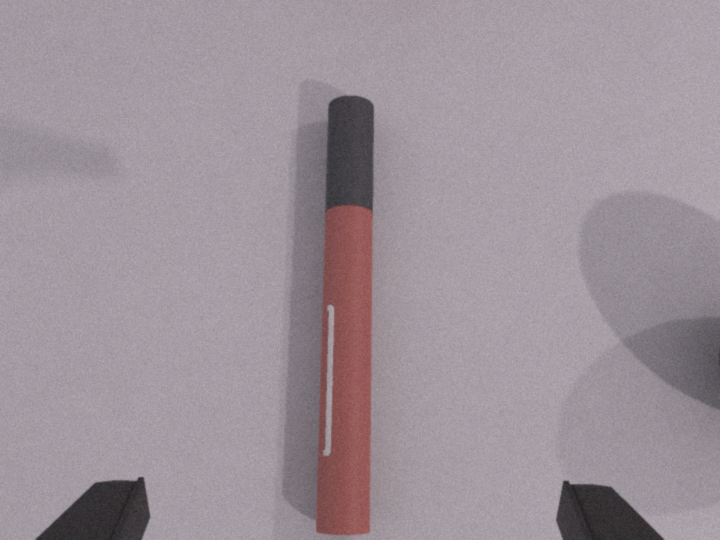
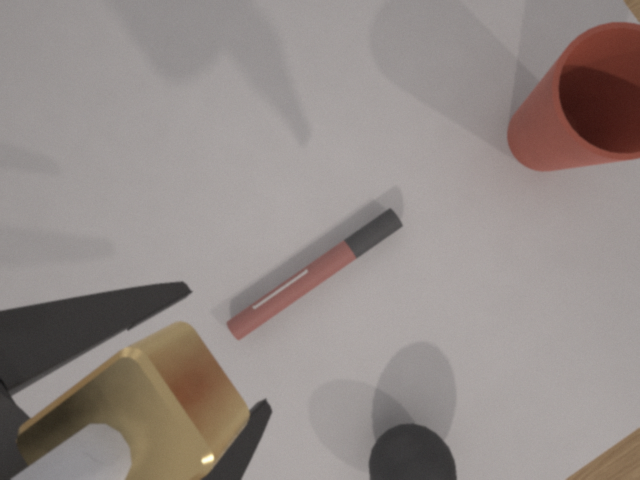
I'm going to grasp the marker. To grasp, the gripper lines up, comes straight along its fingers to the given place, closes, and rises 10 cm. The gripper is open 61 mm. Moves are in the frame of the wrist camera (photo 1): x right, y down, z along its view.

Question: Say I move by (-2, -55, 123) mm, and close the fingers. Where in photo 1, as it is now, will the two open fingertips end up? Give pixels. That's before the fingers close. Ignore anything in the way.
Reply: (260, 207) and (440, 209)

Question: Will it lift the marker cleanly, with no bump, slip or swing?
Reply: Yes
